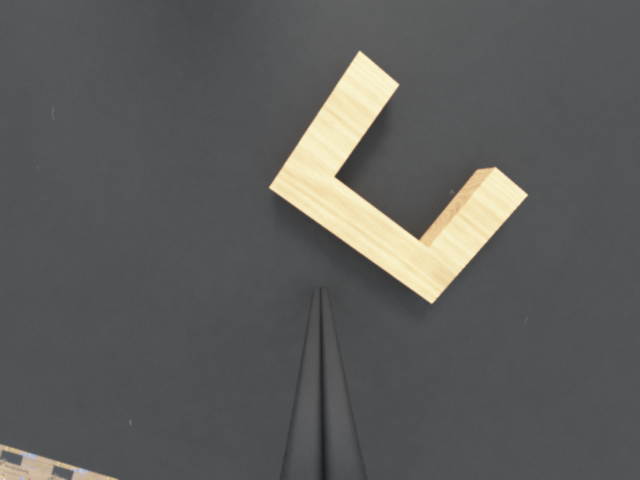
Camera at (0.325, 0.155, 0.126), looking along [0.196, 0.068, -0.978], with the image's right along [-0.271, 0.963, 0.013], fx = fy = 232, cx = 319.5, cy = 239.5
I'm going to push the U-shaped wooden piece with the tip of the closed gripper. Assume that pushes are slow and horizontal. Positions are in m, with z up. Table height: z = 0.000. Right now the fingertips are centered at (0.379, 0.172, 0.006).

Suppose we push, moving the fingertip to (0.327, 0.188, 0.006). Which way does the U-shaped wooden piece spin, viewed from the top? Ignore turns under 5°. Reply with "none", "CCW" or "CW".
none

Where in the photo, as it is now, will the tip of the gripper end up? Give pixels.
(378, 211)

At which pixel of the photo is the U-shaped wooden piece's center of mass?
(386, 202)
